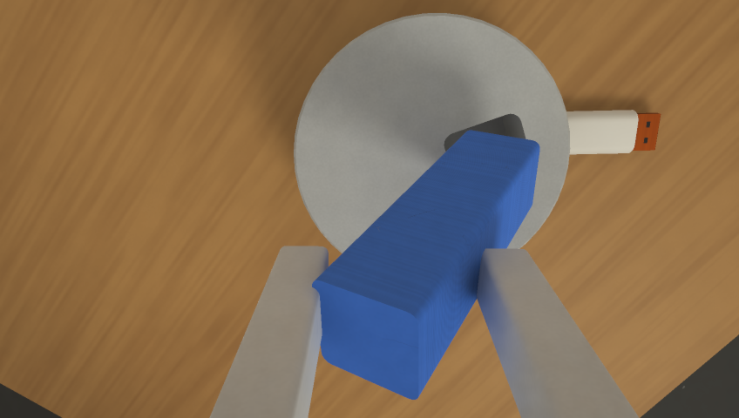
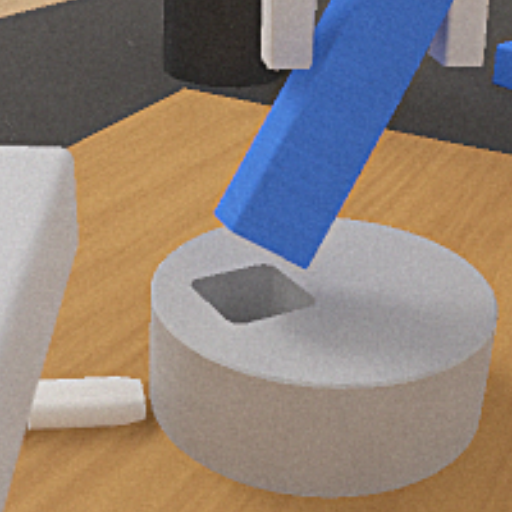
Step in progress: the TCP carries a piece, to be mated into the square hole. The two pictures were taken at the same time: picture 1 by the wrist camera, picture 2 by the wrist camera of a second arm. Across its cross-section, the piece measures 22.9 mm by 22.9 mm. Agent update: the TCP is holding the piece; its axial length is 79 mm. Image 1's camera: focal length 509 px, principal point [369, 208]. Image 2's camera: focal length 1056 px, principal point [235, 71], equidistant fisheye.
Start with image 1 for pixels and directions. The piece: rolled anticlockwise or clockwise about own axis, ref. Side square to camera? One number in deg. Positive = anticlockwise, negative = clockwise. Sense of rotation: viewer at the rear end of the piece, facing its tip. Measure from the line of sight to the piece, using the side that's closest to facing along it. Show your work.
Across its tip, its midline runs from [462, 162] to [536, 177]
Square to the camera, that would run from [467, 147] to [529, 192]
So it's rolled about 29° anticlockwise
Answer: 29
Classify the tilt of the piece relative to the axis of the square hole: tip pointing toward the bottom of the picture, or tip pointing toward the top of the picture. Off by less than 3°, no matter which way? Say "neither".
up
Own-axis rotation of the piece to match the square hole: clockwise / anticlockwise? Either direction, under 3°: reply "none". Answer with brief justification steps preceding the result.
Across its tip, its midline runs from [462, 162] to [536, 177]
Matched to the square hole, that would run from [464, 174] to [535, 164]
So it's rolled about 20° clockwise
Answer: anticlockwise
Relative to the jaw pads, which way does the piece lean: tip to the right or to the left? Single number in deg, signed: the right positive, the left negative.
30
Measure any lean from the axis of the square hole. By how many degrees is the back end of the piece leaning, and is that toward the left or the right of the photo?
30°, toward the left.
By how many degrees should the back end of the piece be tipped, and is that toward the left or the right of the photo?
30°, toward the right.
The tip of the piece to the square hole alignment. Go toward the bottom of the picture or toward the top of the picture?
down
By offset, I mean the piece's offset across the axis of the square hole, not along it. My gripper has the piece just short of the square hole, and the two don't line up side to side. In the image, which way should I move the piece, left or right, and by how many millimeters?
Right, 0.8 mm
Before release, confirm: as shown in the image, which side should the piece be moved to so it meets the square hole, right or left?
Right
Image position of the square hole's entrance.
[490, 160]
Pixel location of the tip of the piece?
[498, 169]
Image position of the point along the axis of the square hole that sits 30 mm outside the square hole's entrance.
[512, 186]
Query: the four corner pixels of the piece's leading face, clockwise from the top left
[464, 129], [541, 141], [531, 210], [461, 194]
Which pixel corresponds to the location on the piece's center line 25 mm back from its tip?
[468, 208]
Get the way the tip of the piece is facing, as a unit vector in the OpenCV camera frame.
[0.51, -0.47, 0.72]
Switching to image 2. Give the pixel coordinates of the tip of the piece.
[259, 240]
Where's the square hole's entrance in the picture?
[252, 292]
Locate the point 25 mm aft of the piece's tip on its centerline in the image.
[306, 155]
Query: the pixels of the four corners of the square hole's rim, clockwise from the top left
[185, 281], [269, 261], [321, 303], [233, 326]
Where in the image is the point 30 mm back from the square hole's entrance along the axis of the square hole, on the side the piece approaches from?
[257, 188]
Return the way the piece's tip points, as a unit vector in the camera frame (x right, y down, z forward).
[-0.48, 0.87, -0.04]
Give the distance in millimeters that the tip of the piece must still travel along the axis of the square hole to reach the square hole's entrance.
15.6 mm
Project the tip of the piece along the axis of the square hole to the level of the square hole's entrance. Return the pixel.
[256, 294]
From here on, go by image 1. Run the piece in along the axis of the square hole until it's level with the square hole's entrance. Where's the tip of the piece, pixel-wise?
[487, 158]
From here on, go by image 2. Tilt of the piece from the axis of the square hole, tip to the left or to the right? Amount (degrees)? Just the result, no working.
left, 26°
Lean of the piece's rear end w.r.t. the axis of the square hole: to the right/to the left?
right
